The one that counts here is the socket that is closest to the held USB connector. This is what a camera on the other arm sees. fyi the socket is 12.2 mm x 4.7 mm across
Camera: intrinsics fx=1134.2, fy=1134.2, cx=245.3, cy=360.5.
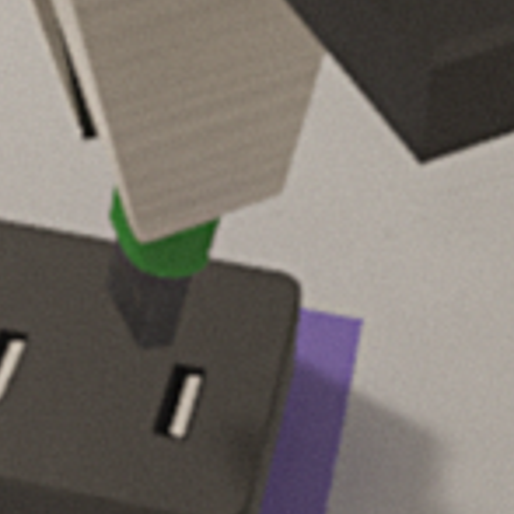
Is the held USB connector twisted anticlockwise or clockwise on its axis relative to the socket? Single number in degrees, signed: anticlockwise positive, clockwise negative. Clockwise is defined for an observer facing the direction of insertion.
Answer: 36.4
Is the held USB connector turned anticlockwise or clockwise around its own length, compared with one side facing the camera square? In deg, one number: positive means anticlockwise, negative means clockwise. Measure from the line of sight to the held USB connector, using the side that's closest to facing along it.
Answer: 30.8
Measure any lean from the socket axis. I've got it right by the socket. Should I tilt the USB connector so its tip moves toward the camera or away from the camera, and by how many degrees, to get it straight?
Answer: Tip away from the camera, 8.9°
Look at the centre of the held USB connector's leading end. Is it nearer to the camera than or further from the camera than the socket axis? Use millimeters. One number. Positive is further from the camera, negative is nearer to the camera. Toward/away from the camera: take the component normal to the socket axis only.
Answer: 1.1
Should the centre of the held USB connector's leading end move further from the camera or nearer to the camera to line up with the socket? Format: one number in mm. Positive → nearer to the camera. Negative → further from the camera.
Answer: 1.1
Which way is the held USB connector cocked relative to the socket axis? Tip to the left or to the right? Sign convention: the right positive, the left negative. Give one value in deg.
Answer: -13.3
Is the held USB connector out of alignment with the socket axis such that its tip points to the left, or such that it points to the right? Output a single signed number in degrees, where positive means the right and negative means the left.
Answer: -13.3
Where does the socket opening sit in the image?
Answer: (179, 400)
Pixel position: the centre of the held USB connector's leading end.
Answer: (137, 316)
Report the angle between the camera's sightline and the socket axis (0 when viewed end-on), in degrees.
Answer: 35.5
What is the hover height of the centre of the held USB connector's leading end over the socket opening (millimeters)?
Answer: 16.7
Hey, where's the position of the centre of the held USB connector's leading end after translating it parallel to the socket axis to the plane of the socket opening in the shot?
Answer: (142, 395)
